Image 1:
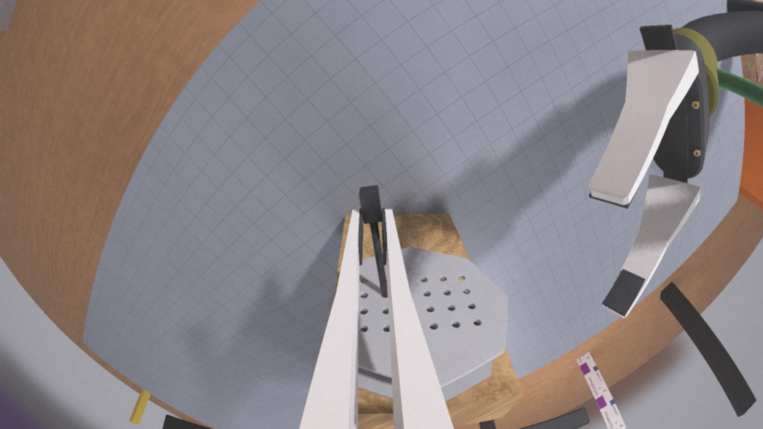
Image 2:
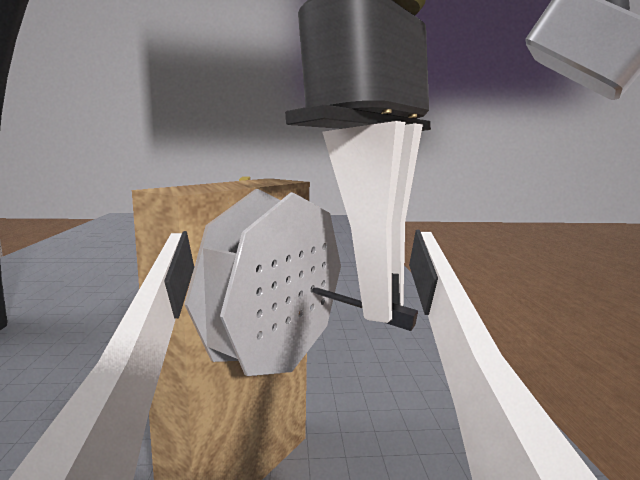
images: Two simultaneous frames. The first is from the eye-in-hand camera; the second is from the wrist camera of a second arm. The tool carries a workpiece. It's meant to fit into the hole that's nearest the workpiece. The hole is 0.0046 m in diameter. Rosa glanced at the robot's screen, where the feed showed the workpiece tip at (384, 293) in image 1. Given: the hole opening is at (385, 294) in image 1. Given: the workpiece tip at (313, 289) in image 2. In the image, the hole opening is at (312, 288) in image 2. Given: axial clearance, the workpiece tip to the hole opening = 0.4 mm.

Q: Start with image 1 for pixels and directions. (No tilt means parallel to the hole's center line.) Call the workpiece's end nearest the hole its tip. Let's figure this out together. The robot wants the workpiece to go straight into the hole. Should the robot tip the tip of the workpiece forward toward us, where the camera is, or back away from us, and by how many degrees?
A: Back away from us, 6 degrees.
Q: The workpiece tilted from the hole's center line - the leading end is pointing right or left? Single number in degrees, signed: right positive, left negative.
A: 8
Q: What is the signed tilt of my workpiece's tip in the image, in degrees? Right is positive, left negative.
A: 8°
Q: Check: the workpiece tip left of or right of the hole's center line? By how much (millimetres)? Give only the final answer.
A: 0.2 mm left
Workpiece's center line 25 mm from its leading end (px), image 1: (379, 258)
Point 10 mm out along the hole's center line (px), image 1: (385, 282)
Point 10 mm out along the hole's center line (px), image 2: (326, 292)
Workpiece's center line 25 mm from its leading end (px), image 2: (350, 301)
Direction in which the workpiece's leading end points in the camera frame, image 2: [-0.89, -0.22, 0.40]
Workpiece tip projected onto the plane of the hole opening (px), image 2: (312, 289)
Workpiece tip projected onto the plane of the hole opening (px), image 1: (384, 294)
